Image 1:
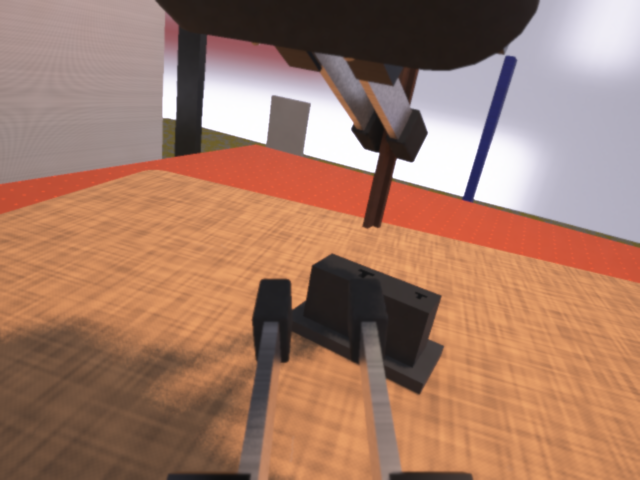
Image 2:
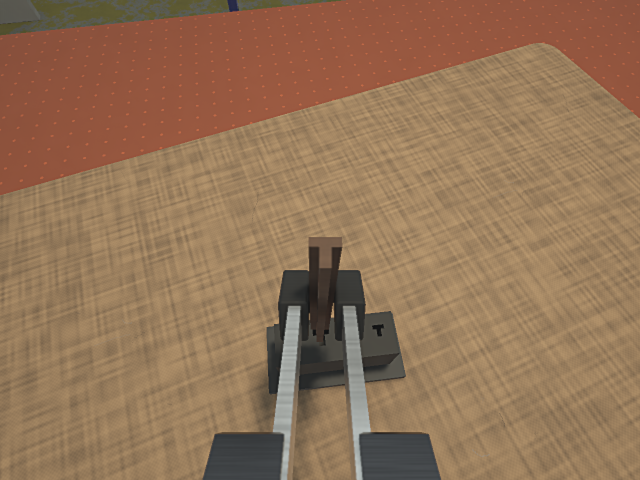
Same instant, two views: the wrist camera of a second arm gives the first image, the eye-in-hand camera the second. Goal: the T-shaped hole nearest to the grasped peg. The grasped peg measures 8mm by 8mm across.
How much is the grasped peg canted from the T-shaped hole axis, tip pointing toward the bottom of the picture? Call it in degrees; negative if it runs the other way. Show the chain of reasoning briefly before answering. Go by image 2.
Tip at (319, 332)
50 mm back along its center line: (322, 294)
If it were straight, that would be at (318, 291)
The difference has a component of 3.1 px toward the bottom of the picture
At about 3.05 px/mm, that's 3.1 / 3.05 = 1.0 mm
Its rear end leans asin(1.0 / 50) = 1° that way, so its tip points toward the top of the picture
Answer: -1
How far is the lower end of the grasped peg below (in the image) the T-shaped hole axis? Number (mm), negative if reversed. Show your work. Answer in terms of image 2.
Tip at (319, 332), T-shaped hole at (321, 337)
Gap along the axis ≈ 26.7 mm
Pushed straight in, it lands at (319, 346)
Its miss has a component of 9.2 px toward the bottom of the picture
Scale that way ≈ 2.03 px/mm
Offset = 9.2 / 2.03 = 4.5 mm
Answer: 4.5
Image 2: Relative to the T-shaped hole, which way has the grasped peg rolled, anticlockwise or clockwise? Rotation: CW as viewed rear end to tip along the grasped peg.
clockwise
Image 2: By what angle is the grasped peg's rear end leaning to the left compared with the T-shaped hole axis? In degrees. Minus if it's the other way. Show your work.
Tip at (319, 332)
50 mm back along its center line: (322, 294)
If it were straight, that would be at (318, 291)
The difference has a component of 3.6 px to the right
At about 3.22 px/mm, that's 3.6 / 3.22 = 1.1 mm
Its rear end leans asin(1.1 / 50) = 1° that way, so its tip points to the left
Answer: -1
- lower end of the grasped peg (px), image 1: (369, 225)
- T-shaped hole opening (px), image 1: (364, 274)
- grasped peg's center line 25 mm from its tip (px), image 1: (381, 174)
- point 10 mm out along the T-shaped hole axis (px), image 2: (321, 332)
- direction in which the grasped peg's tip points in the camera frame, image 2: [-0.02, 0.47, 0.88]
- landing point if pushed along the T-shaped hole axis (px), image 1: (357, 276)
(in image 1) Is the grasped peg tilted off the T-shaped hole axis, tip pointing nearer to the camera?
no
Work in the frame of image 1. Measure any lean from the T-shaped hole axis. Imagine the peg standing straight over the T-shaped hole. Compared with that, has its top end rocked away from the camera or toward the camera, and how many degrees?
Toward the camera, 2 degrees.
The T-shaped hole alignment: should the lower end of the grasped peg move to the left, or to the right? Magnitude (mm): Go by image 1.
2.8 mm right
